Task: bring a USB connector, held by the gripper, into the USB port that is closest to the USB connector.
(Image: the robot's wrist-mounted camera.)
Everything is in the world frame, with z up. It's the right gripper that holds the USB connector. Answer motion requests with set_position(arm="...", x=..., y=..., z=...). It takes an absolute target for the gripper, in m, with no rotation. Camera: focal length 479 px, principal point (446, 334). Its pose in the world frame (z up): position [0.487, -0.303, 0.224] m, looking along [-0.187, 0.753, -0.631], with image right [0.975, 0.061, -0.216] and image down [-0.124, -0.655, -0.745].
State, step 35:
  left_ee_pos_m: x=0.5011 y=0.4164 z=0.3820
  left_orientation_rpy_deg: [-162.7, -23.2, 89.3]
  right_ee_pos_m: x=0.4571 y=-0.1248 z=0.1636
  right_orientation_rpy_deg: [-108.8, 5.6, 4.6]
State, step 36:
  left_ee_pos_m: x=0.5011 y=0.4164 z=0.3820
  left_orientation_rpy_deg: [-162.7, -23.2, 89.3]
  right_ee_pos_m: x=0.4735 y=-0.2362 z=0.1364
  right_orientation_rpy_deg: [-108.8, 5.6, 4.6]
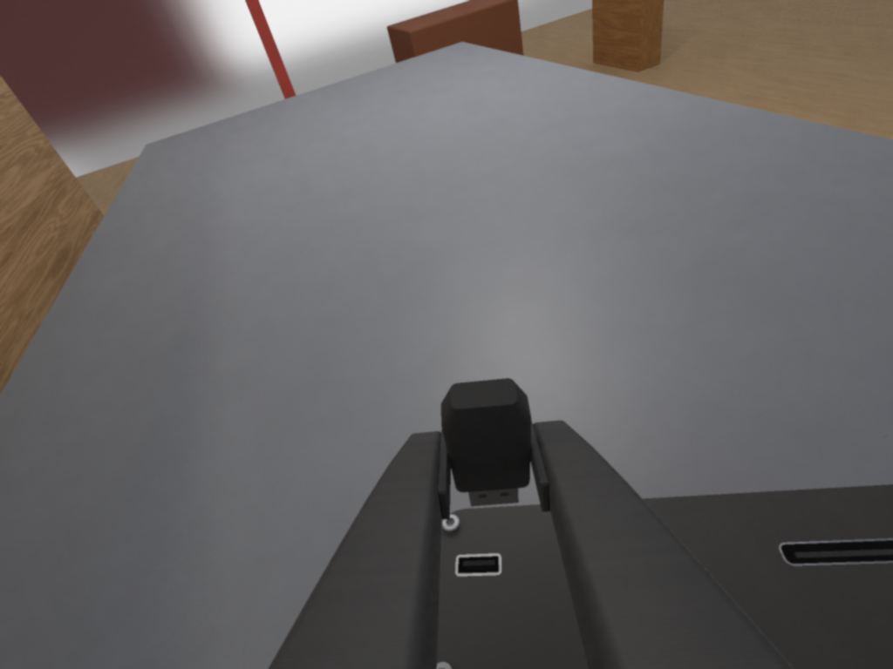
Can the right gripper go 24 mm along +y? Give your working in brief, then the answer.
Now at x=0.4735 y=-0.2362 z=0.1364
Move by x=0.0000 y=0.0240 z=0.0000
x: 0.4735 + 0.0000 = 0.4735
y: -0.2362 + 0.0240 = -0.2122
z: 0.1364 + 0.0000 = 0.1364
Final answer: set_position(arm="right", x=0.4735, y=-0.2122, z=0.1364)

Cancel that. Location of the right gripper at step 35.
x=0.4571 y=-0.1248 z=0.1636

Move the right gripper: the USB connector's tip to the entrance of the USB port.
set_position(arm="right", x=0.4635, y=-0.2376, z=0.1016)
